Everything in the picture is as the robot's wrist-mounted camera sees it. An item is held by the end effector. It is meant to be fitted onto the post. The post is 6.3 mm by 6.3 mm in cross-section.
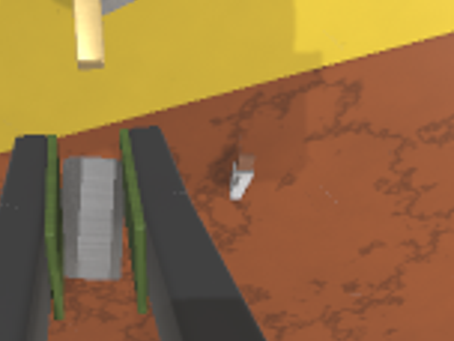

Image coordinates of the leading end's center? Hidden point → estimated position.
(95, 160)
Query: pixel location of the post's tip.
(91, 66)
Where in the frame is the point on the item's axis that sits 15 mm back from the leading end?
(91, 225)
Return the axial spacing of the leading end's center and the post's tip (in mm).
20.0 mm
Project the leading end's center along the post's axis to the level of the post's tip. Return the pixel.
(89, 77)
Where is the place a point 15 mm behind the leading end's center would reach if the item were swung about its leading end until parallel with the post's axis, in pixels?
(99, 224)
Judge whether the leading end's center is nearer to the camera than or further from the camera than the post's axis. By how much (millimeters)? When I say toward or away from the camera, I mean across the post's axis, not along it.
Unclear from this view: somewhere between 6.0 mm further and 16.0 mm further. I'd look again from closer, or from another side.
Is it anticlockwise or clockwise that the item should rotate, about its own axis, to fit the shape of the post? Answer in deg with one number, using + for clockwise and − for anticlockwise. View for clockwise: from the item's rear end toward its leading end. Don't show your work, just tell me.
-8.4
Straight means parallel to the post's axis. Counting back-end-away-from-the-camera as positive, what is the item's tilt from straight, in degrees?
4.5 degrees
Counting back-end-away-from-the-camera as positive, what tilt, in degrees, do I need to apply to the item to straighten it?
-4.5 degrees
